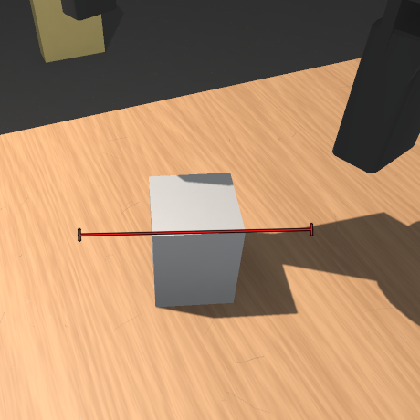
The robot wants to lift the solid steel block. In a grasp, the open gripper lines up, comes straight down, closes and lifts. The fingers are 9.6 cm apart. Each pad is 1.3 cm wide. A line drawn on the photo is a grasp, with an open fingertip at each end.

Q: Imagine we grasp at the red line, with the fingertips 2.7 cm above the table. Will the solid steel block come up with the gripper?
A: Yes.
